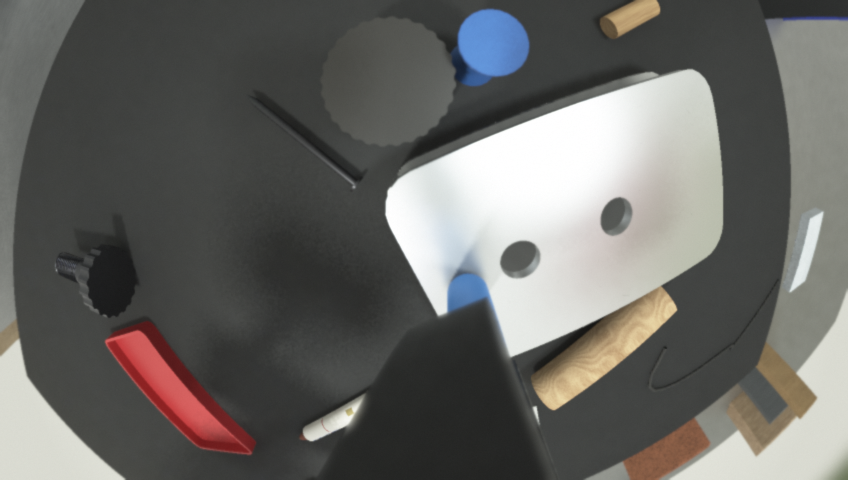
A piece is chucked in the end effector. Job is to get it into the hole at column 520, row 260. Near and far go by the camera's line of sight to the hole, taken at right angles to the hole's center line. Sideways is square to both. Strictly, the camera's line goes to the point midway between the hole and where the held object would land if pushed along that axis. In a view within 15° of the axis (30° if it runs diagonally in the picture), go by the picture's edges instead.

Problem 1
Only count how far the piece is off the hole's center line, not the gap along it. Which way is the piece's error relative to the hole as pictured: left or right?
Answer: Left
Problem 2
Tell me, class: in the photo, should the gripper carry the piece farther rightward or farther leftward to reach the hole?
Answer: It should carry it farther rightward.
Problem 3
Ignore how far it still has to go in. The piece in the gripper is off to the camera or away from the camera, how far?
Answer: Away from the camera, 3 mm.
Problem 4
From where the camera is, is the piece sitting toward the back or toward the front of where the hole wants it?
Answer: back
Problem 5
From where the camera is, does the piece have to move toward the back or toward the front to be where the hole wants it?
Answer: front
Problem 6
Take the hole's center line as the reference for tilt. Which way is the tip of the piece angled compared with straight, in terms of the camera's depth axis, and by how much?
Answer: Away from the camera, 11°
